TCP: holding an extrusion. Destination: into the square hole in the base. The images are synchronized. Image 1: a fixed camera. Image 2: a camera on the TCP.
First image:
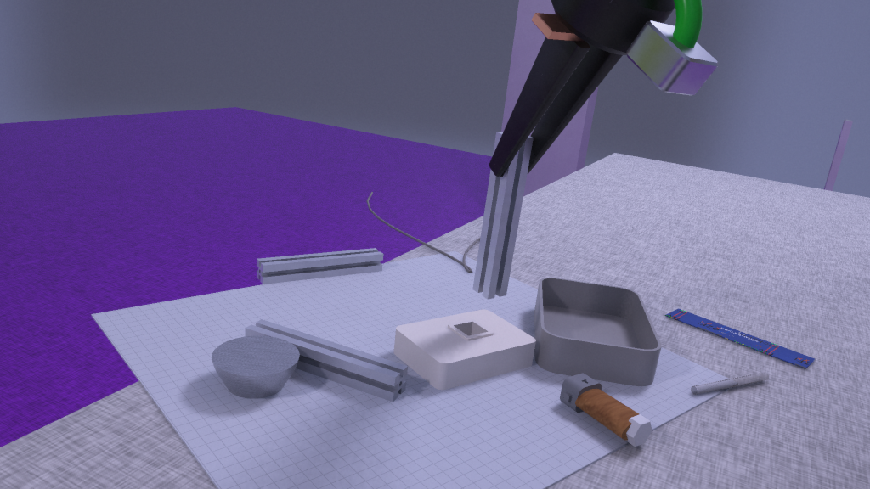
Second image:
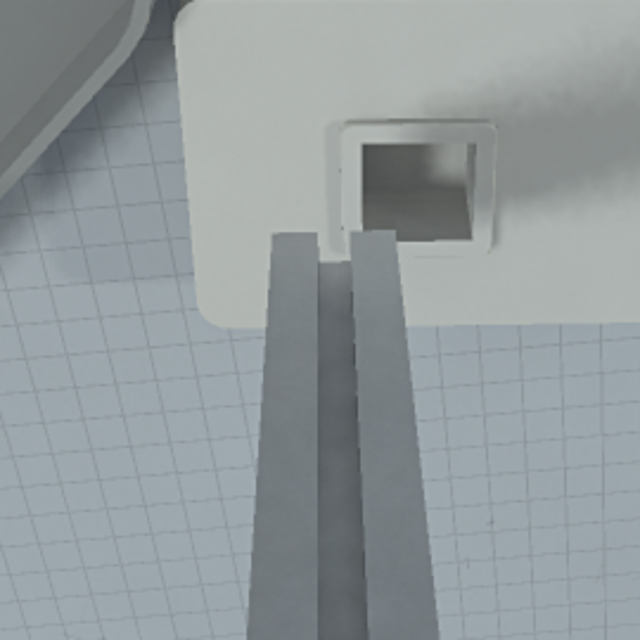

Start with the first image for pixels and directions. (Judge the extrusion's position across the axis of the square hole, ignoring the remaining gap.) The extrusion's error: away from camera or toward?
Away from the camera.
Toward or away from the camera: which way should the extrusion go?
Toward the camera
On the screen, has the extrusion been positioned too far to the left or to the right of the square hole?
It has been positioned too far to the right.
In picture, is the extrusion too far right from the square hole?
Yes
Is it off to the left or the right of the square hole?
right
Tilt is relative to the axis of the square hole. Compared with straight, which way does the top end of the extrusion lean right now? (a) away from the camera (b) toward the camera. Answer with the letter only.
b
